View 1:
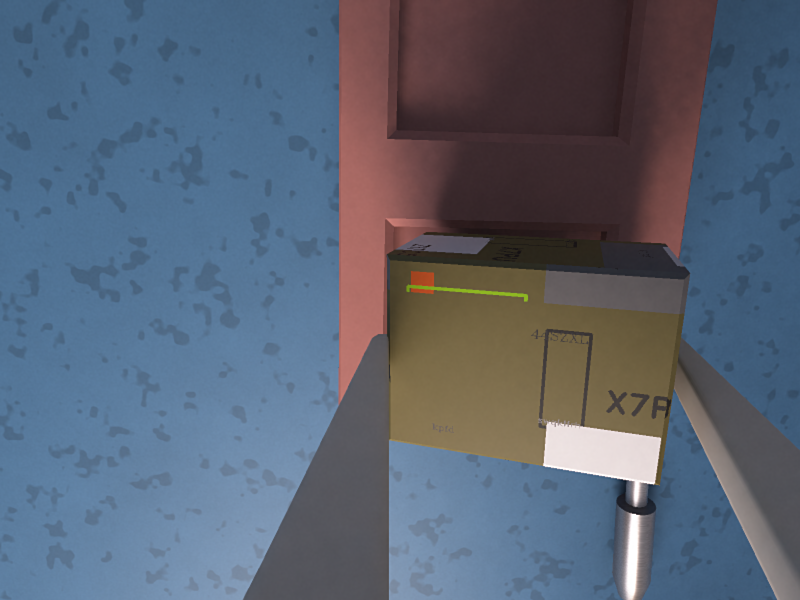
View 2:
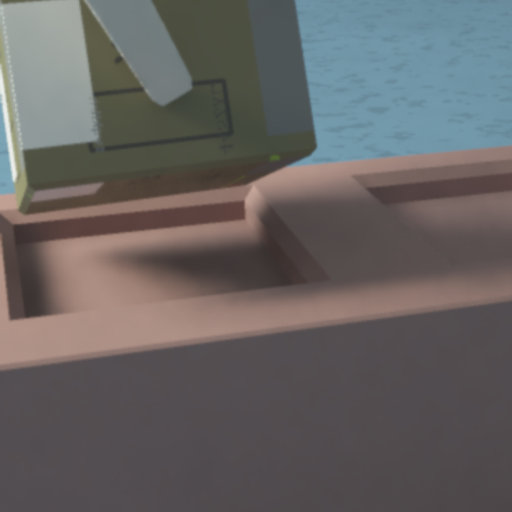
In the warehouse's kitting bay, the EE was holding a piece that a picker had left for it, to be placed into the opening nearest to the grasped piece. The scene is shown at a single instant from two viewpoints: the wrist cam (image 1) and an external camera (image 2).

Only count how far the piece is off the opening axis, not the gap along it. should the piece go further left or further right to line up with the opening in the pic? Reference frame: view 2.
further left

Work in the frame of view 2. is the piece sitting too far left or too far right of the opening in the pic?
too far right

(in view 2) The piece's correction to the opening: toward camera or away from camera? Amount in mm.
Away from camera, 6 mm.

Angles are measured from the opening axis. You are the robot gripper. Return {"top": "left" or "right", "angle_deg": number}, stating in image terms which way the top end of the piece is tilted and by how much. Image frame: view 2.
{"top": "left", "angle_deg": 4.0}

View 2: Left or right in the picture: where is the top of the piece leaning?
Left

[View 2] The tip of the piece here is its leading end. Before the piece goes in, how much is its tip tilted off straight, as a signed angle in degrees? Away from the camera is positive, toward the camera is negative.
-18.5°

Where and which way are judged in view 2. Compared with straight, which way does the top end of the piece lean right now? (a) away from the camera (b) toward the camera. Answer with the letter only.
a

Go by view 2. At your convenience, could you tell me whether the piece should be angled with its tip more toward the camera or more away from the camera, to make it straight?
Away
